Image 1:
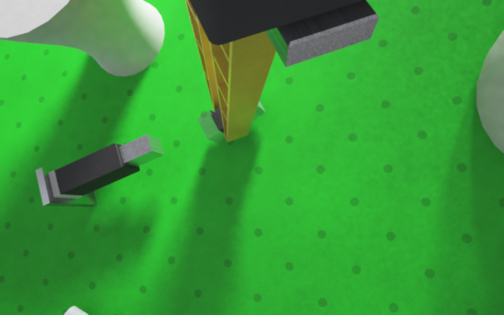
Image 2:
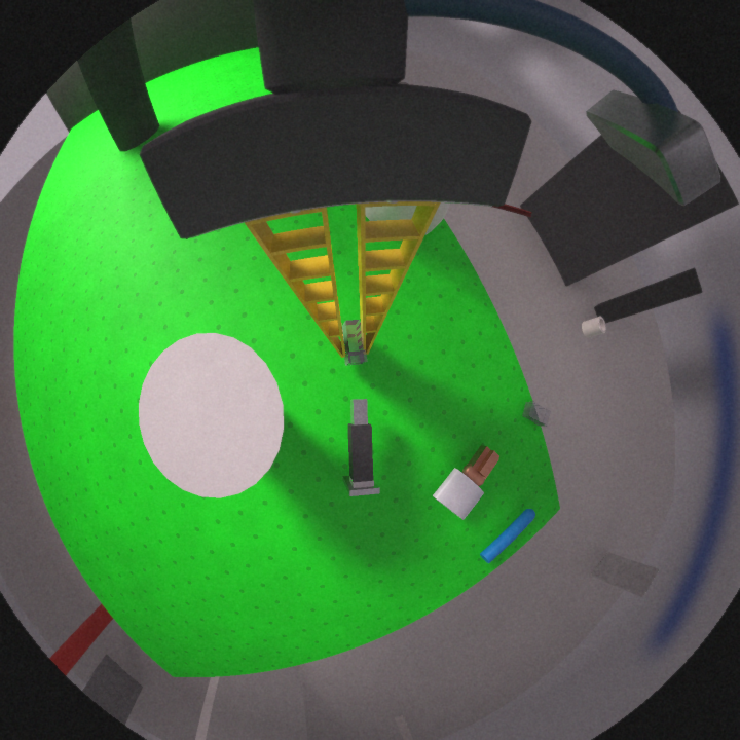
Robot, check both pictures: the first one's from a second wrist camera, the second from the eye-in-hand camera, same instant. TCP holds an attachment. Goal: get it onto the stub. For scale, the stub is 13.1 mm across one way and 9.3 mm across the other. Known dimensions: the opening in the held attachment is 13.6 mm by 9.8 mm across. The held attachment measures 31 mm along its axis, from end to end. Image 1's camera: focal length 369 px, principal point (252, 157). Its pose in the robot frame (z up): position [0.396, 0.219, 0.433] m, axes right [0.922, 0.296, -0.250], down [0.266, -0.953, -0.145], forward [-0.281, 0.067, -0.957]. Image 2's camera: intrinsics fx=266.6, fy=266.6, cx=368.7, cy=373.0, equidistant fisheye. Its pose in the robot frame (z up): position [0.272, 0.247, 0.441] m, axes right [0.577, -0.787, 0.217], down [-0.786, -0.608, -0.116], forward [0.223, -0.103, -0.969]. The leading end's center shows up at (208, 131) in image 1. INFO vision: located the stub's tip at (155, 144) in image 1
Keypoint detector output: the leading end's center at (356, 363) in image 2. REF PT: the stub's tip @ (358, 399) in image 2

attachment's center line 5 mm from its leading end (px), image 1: (216, 126)
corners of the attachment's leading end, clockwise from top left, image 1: (196, 117), (209, 123), (219, 144), (207, 139)
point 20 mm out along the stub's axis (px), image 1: (189, 129)
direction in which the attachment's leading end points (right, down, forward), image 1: [-0.85, 0.49, 0.20]
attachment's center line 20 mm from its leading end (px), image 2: (352, 336)
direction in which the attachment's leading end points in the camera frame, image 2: [0.14, 0.99, -0.03]
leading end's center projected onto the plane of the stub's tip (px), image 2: (357, 399)
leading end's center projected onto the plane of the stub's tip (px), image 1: (166, 149)

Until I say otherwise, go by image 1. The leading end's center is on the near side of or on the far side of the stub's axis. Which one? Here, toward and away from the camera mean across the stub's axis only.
far side

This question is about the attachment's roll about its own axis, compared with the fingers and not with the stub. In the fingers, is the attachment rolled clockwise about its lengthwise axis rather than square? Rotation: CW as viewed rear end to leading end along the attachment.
no

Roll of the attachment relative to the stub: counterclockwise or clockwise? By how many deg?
2° counterclockwise

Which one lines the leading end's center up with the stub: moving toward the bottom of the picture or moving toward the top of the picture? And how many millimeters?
4.7 mm up

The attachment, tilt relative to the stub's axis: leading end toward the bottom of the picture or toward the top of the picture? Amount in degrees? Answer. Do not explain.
7° down

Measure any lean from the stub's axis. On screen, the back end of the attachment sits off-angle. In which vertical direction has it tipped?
Up

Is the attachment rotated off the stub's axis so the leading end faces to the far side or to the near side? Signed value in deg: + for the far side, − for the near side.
0

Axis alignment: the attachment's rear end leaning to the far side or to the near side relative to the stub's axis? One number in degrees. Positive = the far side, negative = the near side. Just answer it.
0

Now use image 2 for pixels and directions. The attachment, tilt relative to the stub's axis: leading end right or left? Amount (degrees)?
6° right

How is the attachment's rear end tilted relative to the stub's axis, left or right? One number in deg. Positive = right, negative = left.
-6

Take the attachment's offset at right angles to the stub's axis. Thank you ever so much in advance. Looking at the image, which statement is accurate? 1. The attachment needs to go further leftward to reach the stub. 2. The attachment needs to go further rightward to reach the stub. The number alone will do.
2

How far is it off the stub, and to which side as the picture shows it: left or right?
1.0 mm to the left

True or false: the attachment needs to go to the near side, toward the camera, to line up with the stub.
True
